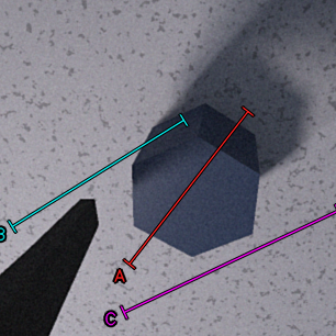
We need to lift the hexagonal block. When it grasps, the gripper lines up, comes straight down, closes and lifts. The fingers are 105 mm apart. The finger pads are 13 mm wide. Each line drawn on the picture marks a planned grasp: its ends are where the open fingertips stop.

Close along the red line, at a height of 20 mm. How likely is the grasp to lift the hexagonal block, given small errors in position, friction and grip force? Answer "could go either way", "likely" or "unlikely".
likely
